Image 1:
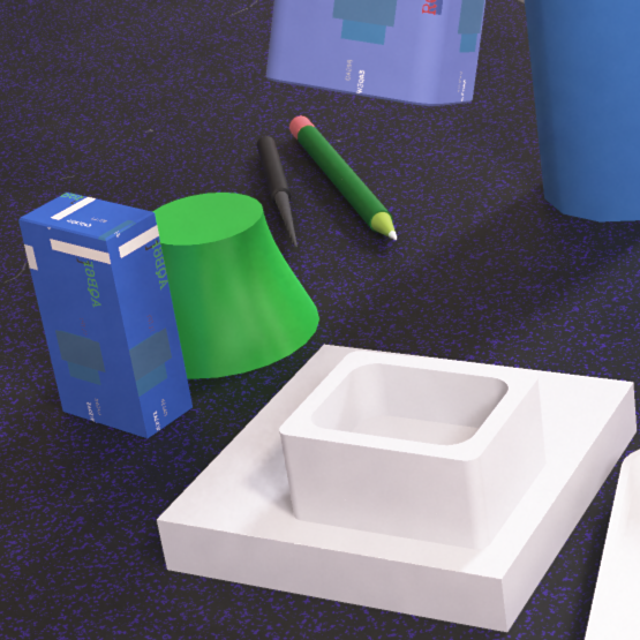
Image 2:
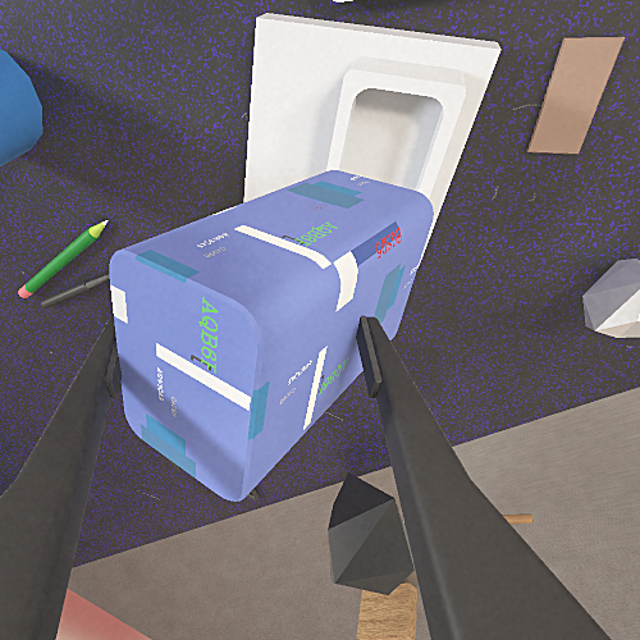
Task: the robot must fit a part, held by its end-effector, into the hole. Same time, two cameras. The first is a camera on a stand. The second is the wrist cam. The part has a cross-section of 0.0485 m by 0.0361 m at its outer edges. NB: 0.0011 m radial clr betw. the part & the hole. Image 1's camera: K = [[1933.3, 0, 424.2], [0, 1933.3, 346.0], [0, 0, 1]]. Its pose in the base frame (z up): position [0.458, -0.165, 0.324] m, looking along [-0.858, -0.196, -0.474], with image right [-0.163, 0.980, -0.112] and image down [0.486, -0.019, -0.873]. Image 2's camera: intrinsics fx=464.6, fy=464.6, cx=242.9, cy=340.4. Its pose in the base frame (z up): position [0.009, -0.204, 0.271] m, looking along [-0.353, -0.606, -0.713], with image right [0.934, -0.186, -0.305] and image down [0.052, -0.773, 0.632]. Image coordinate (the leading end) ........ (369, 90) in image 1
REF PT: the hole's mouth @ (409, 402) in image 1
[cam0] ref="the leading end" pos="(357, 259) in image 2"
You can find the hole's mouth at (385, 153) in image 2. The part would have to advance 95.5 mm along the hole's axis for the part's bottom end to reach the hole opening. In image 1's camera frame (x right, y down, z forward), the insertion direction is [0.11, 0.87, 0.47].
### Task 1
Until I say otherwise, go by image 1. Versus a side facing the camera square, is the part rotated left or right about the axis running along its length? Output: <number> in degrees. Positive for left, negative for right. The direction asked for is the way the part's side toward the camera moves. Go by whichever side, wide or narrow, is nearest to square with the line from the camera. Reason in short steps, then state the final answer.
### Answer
Across its leading end, its midline runs from (289, 77) to (452, 104)
Square to the camera, that would run from (280, 79) to (458, 102)
So it's rolled about 23° left
So: 23
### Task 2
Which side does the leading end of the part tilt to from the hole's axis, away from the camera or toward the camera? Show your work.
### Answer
If it were straight, the part would be seen about 69° from end-on
It's seen about 85° from end-on
Its tail end leans 85 - 69 = 16° away from the camera, so its leading end points toward the camera
So: toward
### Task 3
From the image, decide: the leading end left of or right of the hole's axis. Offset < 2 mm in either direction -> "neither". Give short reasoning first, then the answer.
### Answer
Leading end at (369, 90), hole at (409, 402)
Gap along the axis ≈ 95.5 mm
Pushed straight in, it lands at (411, 402)
Its miss has a component of 1.5 px right
Scale that way ≈ 3.49 px/mm
Offset = 1.5 / 3.49 = 0.4 mm
So: neither
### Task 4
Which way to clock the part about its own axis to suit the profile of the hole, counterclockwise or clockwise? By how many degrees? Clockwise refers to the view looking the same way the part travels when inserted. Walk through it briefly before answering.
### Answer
Across its leading end, its midline runs from (289, 77) to (452, 104)
Matched to the hole, that would run from (291, 77) to (451, 104)
So it's rolled about 3° counterclockwise
So: 3° clockwise
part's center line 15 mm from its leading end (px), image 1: (376, 33)
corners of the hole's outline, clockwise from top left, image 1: (360, 360), (516, 380), (464, 448), (301, 425)
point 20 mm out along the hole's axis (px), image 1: (401, 341)
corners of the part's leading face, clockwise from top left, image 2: (321, 167), (437, 198), (391, 344), (299, 304)
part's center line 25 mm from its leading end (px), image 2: (316, 288)
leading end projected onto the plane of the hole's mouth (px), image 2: (385, 152)
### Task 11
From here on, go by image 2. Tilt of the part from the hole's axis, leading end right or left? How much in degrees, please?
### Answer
20° right
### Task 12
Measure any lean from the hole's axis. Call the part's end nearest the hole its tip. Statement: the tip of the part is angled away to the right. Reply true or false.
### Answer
true
